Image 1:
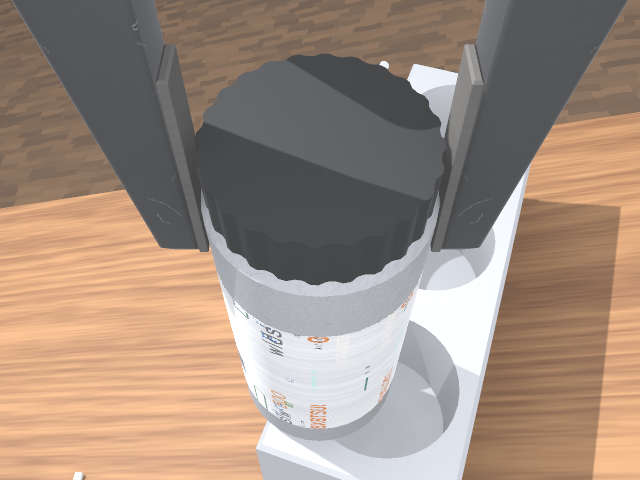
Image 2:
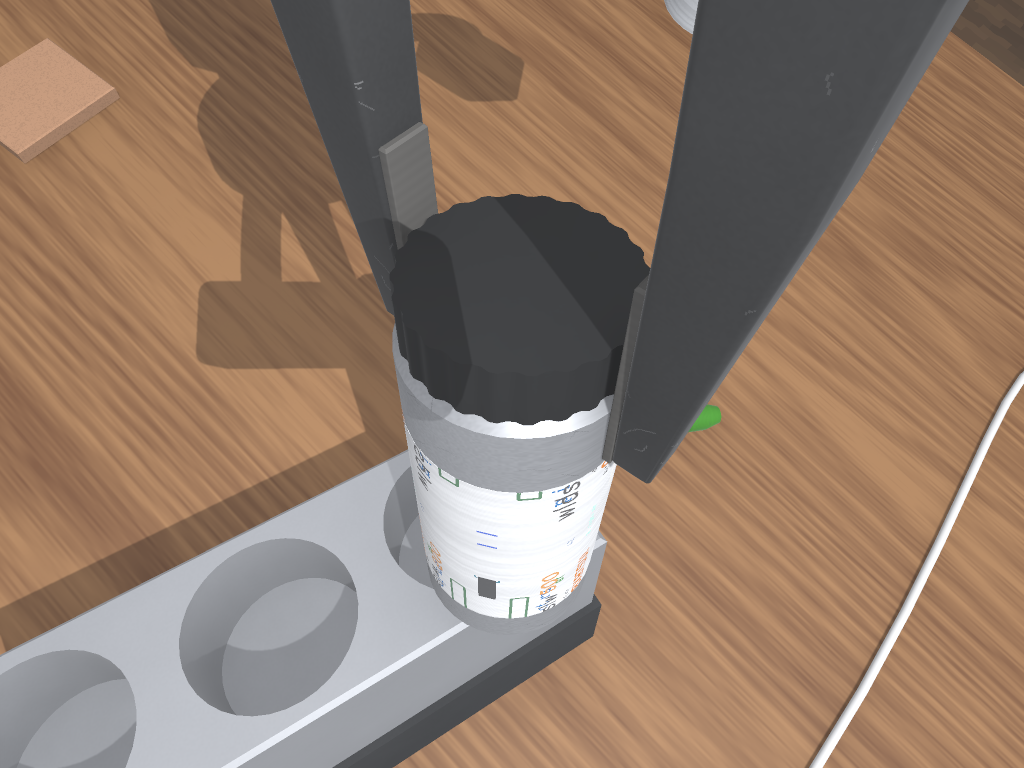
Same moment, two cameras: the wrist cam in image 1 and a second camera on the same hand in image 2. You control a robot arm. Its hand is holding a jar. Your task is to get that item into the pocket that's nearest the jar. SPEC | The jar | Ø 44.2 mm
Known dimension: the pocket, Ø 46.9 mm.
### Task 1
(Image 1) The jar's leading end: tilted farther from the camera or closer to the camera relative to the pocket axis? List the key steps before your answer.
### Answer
If it were straight, the jar would be seen about 24° from end-on
It's seen about 21° from end-on
Its back end leans 24 - 21 = 3° closer to the camera, so its leading end points farther from the camera
Answer: Farther

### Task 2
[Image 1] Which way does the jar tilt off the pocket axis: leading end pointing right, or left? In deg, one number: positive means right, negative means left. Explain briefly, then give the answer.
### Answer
Leading end at (319, 369)
50 mm back along its center line: (319, 293)
If it were straight, that would be at (318, 282)
The difference has a component of 2.1 px right
At about 4.14 px/mm, that's 2.1 / 4.14 = 0.5 mm
Its back end leans asin(0.5 / 50) = 1° that way, so its leading end points left
Answer: -1

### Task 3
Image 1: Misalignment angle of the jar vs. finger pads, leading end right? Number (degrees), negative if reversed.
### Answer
0

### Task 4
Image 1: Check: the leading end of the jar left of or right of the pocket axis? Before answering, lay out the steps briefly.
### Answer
Leading end at (319, 369), pocket at (382, 381)
Gap along the axis ≈ 2.3 mm
Pushed straight in, it lands at (319, 372)
Its miss has a component of 63.6 px left
Scale that way ≈ 3.27 px/mm
Offset = 63.6 / 3.27 = 19.4 mm
Answer: Left
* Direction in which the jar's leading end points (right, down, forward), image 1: [0.00, 0.53, 0.85]
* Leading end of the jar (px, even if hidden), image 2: (507, 557)
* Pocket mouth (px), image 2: (463, 514)
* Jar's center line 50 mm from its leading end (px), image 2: (512, 461)
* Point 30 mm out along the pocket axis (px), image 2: (455, 464)
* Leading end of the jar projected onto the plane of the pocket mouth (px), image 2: (507, 560)

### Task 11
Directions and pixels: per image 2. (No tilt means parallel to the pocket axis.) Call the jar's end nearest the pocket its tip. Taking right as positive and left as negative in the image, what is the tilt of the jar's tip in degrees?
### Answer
-2°

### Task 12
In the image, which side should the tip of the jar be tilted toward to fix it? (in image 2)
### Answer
Right
